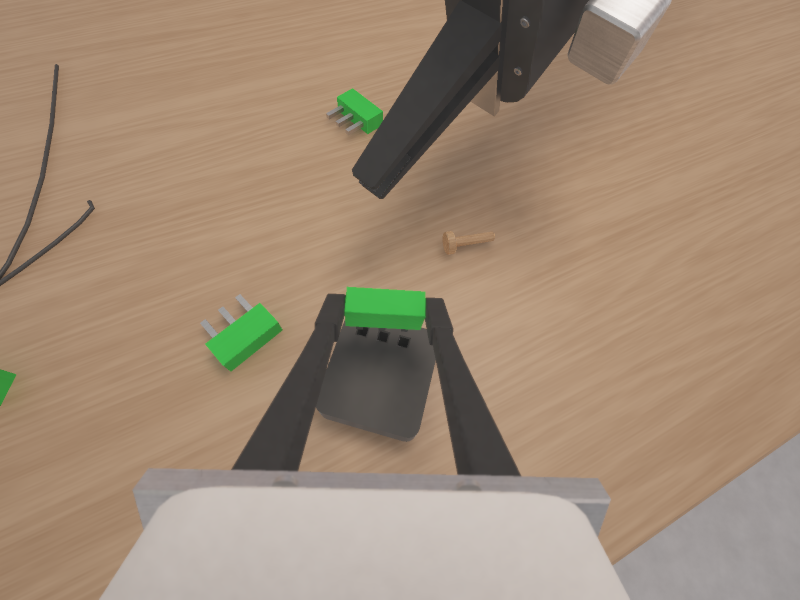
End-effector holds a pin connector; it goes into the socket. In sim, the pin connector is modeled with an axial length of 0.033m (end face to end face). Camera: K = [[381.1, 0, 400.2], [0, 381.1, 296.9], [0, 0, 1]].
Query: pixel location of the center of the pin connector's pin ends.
[382, 327]
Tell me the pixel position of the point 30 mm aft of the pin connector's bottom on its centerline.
[385, 304]
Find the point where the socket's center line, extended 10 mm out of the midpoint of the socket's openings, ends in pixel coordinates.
[383, 329]
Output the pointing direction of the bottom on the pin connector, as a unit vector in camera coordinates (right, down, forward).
[-0.10, 0.43, 0.90]
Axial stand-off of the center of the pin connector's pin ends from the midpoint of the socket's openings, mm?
10.7 mm
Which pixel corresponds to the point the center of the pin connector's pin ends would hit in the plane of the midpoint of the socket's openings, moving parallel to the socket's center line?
[381, 334]
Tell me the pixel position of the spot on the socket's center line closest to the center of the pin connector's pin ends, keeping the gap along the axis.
[383, 329]
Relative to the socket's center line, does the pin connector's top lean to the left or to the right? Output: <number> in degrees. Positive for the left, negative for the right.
-3
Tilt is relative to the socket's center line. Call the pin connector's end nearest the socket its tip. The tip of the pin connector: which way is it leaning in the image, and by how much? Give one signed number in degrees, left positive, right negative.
3°
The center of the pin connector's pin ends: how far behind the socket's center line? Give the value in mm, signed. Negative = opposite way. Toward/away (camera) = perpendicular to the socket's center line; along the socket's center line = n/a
1.0
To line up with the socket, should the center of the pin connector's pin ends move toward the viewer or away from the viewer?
toward
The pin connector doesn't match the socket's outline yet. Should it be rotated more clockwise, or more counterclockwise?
It should be rotated more clockwise.
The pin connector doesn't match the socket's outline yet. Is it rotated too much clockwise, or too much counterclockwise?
It's rotated too much counterclockwise.
